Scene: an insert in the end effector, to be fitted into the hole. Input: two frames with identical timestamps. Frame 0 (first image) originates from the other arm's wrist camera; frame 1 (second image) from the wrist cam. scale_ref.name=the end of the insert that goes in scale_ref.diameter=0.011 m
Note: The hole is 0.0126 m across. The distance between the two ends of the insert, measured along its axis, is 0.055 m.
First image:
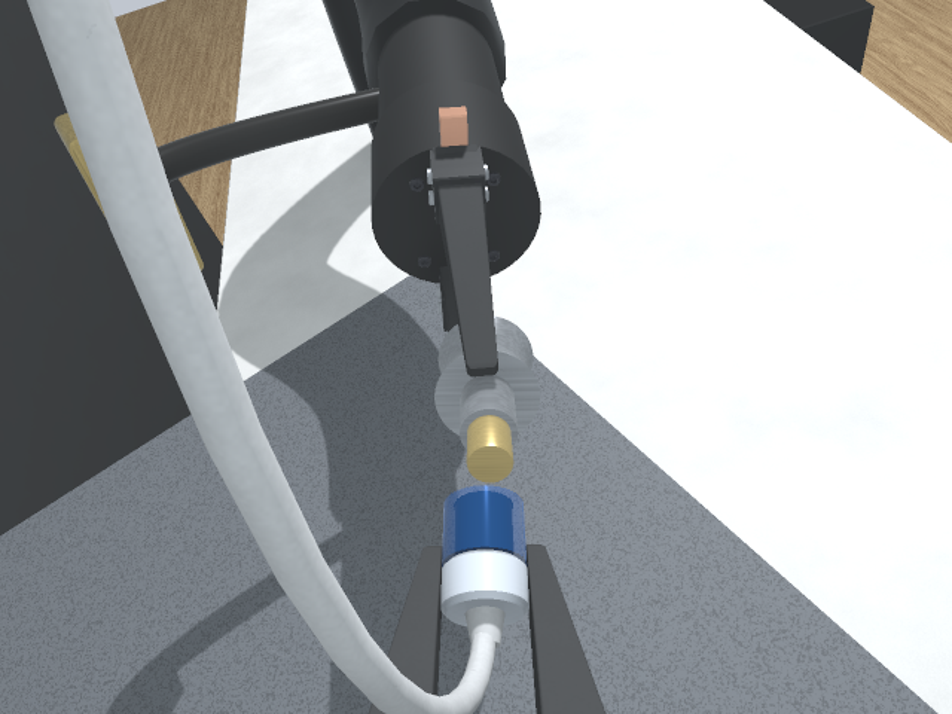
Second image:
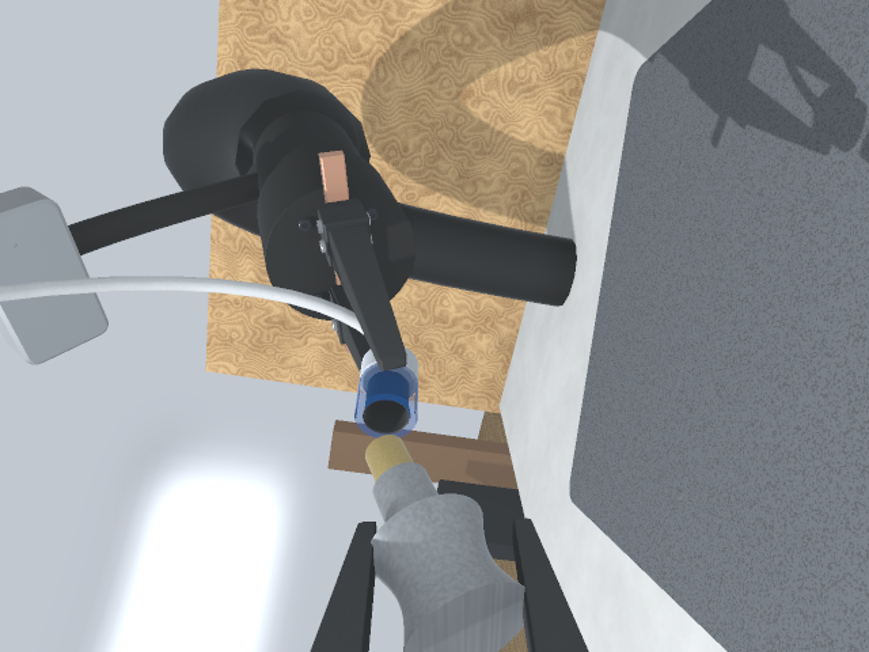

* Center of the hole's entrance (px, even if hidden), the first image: x=483, y=506
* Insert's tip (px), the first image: x=490, y=464
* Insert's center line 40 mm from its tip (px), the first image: x=486, y=382
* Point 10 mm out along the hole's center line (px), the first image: x=483, y=467
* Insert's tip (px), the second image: x=384, y=449
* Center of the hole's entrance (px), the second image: x=386, y=417
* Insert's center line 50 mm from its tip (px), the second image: x=460, y=611
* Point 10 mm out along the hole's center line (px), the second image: x=384, y=443
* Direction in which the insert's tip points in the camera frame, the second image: [-0.38, -0.52, 0.76]
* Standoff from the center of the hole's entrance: 10.8 mm
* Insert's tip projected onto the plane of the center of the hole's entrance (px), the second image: x=386, y=421
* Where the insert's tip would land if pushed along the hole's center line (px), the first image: x=491, y=505
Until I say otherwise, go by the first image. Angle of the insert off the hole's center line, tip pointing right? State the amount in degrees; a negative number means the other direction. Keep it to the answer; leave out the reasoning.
0.5
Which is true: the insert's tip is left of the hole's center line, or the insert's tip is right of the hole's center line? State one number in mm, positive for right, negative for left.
1.7
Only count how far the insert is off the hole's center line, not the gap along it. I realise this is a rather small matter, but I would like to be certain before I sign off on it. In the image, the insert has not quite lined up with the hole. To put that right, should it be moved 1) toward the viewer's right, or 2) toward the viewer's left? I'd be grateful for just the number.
2
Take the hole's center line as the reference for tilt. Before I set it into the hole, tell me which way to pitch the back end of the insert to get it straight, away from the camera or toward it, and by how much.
Toward the camera by 22.0°
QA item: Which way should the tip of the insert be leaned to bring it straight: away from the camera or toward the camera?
The tip should be leaned 22.0° away from the camera.
